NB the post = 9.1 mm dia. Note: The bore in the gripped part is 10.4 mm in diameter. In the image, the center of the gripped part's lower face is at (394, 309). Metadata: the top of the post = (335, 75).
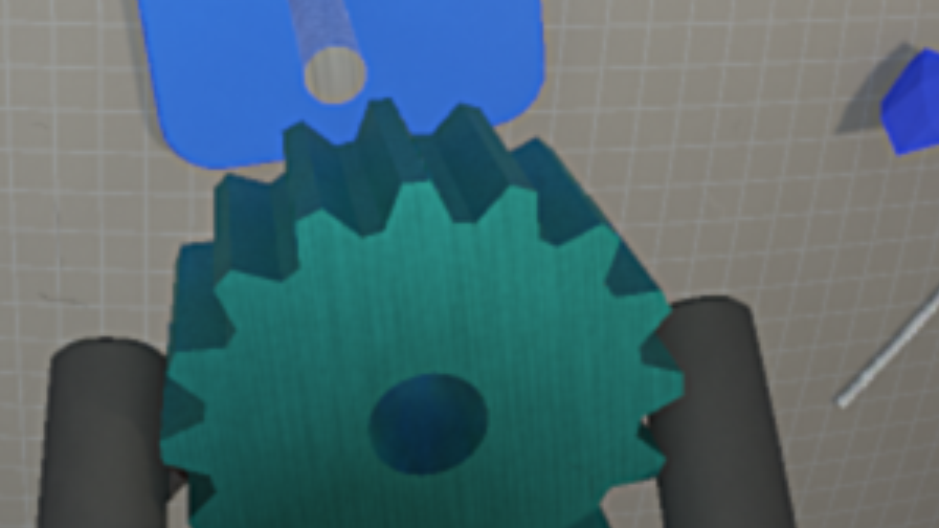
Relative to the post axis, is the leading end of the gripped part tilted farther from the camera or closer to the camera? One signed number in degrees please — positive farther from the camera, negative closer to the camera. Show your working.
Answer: If it were straight, the gripped part would be seen about 33° from end-on
It's seen about 27° from end-on
Its back end leans 33 - 27 = 6° closer to the camera, so its leading end points farther from the camera
Answer: 6
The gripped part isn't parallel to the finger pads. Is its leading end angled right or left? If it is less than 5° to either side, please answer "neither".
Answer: neither
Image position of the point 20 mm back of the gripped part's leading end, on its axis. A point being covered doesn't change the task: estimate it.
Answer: (423, 407)
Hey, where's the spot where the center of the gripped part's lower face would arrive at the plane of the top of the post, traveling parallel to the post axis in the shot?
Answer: (333, 75)
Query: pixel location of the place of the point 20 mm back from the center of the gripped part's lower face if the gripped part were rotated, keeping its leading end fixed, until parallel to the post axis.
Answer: (424, 426)
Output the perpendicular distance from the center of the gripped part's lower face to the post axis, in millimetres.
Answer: 0.3 mm
